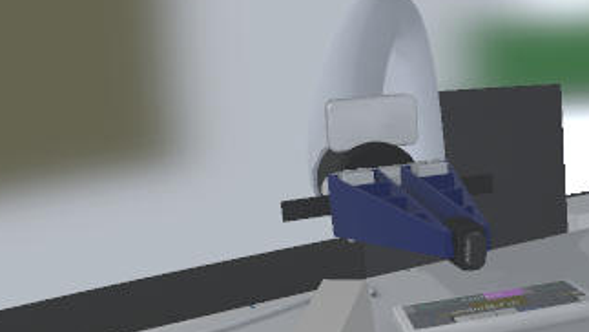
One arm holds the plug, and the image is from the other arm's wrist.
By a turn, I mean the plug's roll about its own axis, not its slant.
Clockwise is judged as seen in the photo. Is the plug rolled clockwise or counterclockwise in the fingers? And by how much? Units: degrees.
7° clockwise
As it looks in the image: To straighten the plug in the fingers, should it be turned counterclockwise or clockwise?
Counterclockwise
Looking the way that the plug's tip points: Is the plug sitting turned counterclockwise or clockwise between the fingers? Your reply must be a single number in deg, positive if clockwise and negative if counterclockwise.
-7
